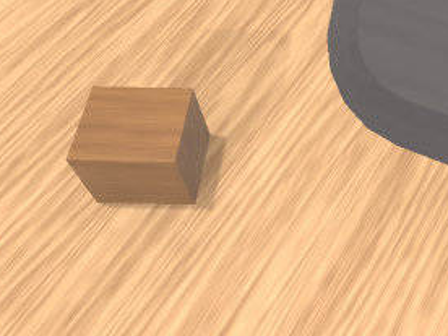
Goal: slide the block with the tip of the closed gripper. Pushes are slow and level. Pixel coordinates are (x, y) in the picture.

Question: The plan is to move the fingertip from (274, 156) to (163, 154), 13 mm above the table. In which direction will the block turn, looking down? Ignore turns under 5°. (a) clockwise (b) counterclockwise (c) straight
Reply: c
